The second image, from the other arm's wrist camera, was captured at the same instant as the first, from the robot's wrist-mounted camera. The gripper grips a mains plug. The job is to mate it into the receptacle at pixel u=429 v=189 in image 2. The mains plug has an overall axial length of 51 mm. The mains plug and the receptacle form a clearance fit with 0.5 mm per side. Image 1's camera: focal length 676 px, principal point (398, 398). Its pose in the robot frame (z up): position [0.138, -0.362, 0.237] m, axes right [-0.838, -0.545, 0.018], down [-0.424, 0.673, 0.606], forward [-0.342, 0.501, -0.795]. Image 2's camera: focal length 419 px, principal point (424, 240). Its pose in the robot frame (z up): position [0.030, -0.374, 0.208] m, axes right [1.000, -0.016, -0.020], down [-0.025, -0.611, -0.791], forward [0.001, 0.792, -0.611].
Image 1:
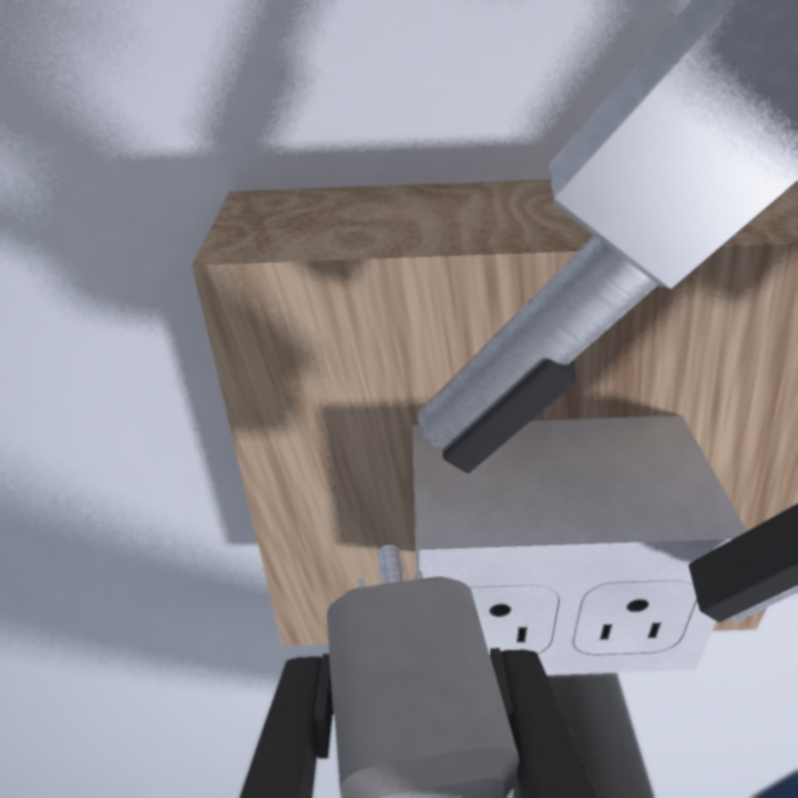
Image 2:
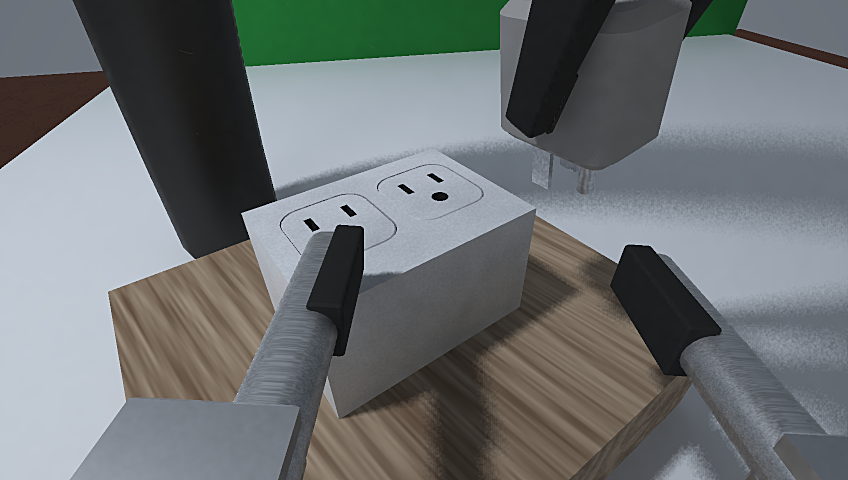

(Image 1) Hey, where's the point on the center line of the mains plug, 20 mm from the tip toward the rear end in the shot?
(403, 651)

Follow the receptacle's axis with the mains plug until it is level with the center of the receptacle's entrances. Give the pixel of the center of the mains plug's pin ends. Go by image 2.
(563, 207)

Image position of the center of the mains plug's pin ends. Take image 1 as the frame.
(389, 568)

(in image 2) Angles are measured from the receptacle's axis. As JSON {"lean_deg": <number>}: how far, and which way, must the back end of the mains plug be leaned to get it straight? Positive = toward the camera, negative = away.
{"lean_deg": -5}

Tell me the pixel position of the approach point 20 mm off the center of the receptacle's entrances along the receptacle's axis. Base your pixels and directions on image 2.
(428, 134)

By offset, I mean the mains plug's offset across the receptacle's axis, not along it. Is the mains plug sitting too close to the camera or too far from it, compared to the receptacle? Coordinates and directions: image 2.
Too close

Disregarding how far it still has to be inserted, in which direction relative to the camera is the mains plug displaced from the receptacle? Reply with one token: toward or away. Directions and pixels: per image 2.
toward

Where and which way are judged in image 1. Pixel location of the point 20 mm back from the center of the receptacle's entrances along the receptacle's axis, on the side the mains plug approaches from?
(510, 698)

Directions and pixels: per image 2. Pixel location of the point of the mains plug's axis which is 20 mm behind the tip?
(575, 122)

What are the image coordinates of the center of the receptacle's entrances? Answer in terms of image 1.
(498, 624)

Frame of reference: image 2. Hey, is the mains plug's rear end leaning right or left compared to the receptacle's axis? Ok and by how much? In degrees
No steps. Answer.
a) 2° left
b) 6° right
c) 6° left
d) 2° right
c

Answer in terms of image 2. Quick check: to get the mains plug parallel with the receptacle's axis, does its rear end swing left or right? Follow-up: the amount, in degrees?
6° right

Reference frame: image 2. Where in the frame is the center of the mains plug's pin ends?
(568, 183)

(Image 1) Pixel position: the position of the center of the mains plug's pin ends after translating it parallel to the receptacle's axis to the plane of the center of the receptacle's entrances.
(388, 536)

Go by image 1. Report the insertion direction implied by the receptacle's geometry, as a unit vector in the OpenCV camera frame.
[-0.02, -0.61, 0.80]

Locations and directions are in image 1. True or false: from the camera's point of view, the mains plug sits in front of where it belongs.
True
